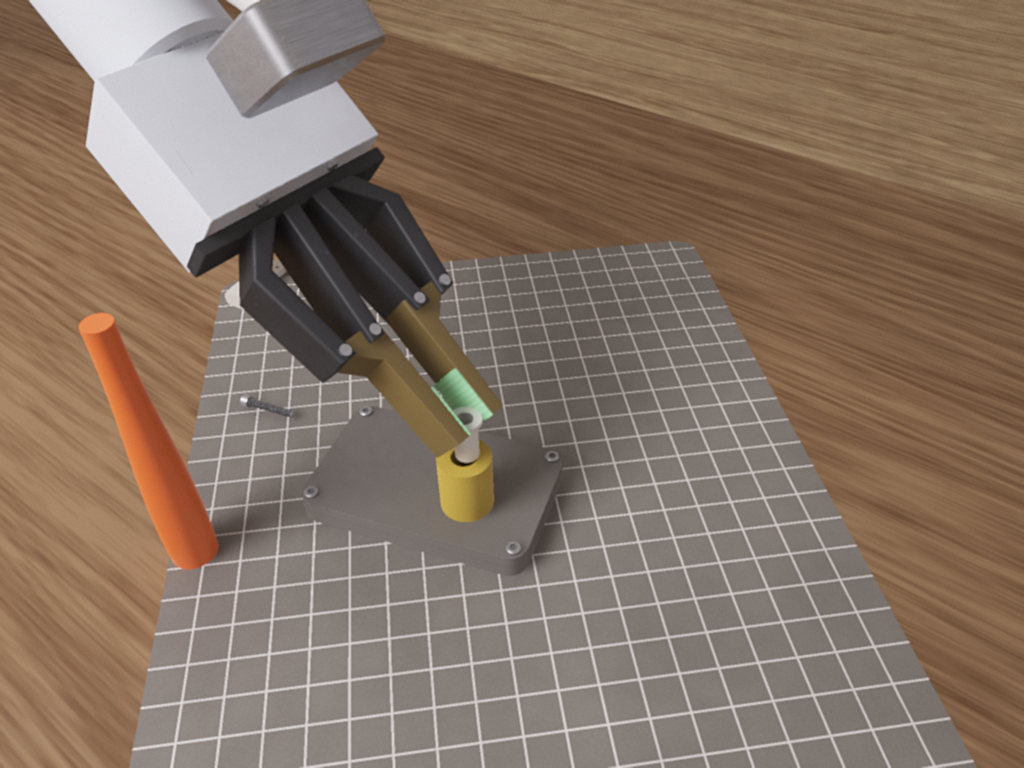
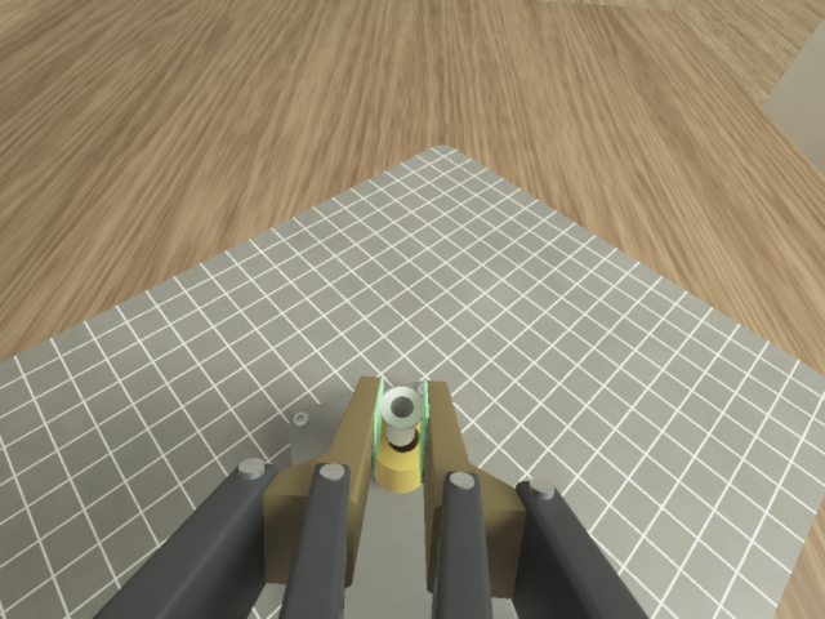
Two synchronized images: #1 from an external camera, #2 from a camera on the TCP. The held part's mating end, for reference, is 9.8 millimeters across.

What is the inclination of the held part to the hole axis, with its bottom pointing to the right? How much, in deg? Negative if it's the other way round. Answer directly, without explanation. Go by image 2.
0
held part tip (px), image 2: [400, 431]
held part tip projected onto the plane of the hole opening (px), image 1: [467, 456]
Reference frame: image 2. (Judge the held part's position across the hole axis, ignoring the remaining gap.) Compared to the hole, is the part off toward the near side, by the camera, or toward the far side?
Toward the far side, 1.0 mm.
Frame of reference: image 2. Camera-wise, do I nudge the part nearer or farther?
nearer
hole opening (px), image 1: [464, 456]
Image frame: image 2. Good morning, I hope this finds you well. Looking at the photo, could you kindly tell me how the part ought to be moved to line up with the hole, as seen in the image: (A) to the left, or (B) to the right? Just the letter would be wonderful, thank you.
B
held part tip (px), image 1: [467, 453]
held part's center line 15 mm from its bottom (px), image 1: [465, 427]
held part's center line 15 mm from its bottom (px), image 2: [401, 413]
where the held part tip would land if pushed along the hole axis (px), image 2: [400, 433]
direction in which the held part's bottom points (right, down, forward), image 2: [-0.05, 0.60, 0.80]
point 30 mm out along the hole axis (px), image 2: [406, 398]
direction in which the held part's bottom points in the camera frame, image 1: [0.02, 0.74, 0.67]
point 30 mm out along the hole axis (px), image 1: [460, 403]
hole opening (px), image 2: [402, 436]
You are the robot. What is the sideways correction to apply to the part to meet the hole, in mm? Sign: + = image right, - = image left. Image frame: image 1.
-1.5 mm
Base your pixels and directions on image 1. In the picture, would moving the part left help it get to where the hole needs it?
Yes
